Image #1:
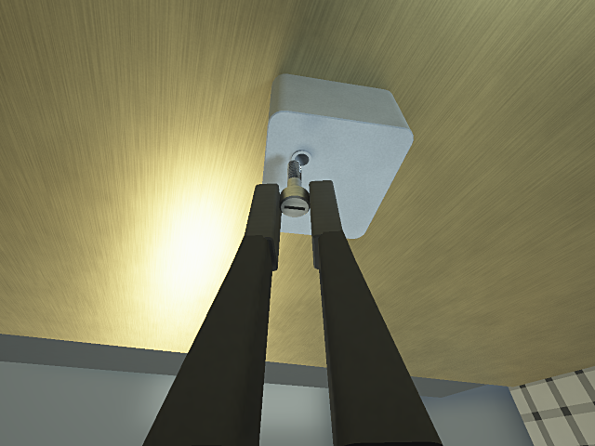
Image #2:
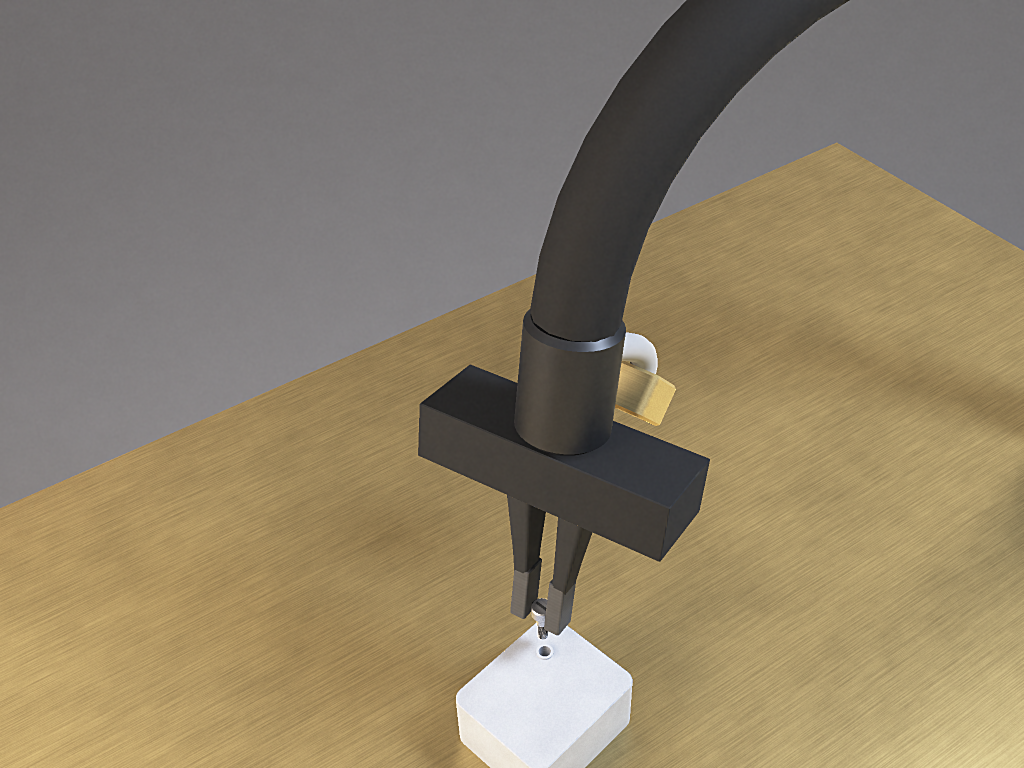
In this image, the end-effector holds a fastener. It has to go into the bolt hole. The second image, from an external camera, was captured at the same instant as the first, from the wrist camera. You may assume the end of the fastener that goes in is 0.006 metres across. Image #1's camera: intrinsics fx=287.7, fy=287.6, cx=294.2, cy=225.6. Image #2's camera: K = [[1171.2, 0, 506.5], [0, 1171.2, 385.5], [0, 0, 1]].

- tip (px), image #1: (294, 165)
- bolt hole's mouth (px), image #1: (301, 159)
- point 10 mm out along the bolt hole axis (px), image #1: (302, 173)
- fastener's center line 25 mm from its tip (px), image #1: (294, 206)
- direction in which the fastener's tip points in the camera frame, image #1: [0.00, -0.75, 0.66]
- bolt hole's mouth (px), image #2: (544, 651)
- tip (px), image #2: (542, 635)
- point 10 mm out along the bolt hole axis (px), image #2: (544, 640)
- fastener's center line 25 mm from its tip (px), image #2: (541, 607)
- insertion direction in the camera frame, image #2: [0.03, 0.73, 0.68]
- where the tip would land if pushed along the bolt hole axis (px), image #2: (542, 644)
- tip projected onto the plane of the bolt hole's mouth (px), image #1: (294, 154)
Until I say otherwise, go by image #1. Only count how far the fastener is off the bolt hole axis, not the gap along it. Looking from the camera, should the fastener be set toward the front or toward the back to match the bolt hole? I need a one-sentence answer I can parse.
It should be set toward the back.
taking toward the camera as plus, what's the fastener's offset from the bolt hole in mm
+3.2 mm
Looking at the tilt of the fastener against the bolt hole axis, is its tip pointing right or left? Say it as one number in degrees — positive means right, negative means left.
0
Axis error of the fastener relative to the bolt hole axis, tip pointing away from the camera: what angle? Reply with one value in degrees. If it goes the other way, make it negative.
0
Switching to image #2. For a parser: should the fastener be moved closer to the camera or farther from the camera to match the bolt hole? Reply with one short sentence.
It should be moved closer to the camera.
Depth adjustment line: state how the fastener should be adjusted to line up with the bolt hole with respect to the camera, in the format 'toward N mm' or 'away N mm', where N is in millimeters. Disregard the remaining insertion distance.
toward 4.5 mm
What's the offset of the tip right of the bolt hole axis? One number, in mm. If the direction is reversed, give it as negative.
-1.0
